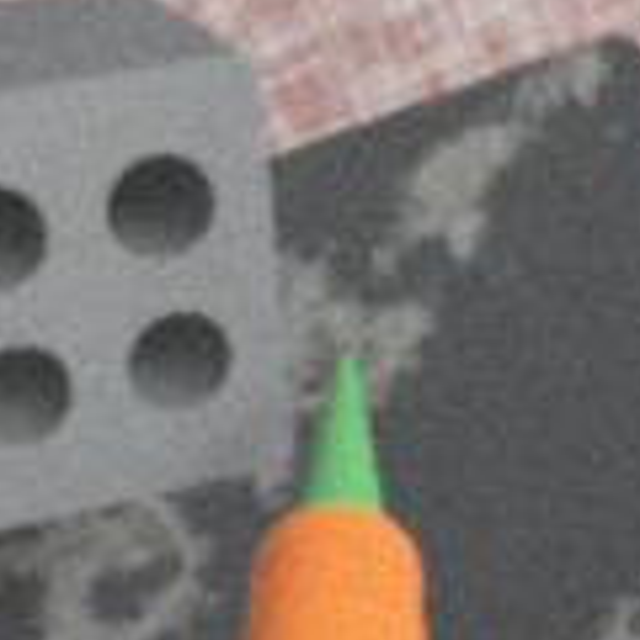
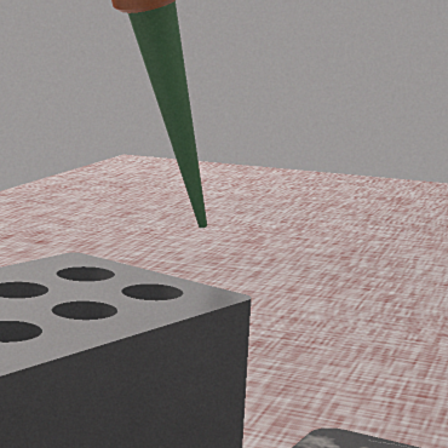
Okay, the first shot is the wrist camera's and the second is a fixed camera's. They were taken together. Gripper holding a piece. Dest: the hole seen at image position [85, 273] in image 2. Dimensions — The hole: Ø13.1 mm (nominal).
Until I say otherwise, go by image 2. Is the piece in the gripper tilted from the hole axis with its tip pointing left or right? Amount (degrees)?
15° right
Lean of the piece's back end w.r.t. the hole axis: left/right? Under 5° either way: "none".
left
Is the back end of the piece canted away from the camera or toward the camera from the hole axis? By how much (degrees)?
14° toward
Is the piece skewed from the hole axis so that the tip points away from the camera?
yes
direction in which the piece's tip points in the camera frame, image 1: [0.02, -0.47, 0.88]
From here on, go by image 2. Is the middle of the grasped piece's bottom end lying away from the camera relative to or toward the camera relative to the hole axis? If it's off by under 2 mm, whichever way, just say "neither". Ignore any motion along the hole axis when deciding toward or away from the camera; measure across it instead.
neither
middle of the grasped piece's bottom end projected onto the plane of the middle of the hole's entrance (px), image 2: [200, 276]
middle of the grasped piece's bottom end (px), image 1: [346, 359]
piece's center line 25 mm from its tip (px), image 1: [342, 449]
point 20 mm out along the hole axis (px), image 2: [86, 185]
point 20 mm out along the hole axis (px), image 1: [203, 258]
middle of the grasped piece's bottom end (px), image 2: [203, 226]
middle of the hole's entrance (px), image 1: [160, 207]
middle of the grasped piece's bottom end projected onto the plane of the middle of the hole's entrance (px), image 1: [315, 325]
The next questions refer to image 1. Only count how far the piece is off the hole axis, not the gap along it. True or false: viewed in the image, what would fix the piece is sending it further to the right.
False
